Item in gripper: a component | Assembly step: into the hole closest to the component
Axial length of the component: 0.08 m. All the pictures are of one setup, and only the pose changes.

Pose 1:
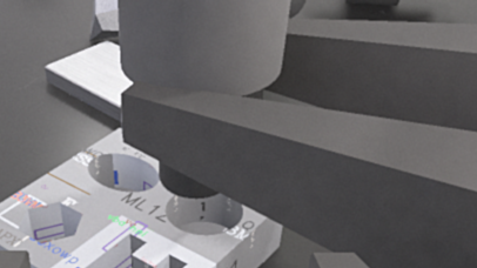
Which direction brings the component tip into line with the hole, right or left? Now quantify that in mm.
Right, 3 mm

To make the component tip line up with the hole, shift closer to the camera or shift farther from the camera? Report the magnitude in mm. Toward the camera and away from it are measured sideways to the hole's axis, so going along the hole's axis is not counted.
Farther, 1 mm

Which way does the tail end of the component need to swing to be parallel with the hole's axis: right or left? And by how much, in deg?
Left, 1°

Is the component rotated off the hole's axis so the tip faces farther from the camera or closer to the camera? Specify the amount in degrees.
Closer, 1°

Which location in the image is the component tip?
(194, 179)

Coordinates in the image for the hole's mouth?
(204, 210)

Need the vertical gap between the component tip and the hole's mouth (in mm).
12 mm

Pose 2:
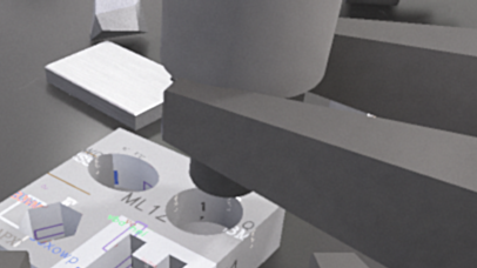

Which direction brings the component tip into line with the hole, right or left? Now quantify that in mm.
Left, 6 mm

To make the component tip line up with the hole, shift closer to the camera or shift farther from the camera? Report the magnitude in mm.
Farther, 2 mm

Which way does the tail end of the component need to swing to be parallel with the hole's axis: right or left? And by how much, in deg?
Left, 3°

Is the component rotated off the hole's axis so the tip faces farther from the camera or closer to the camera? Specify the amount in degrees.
0°

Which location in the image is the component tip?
(224, 177)

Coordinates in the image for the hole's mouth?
(204, 210)

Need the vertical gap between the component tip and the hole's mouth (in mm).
14 mm
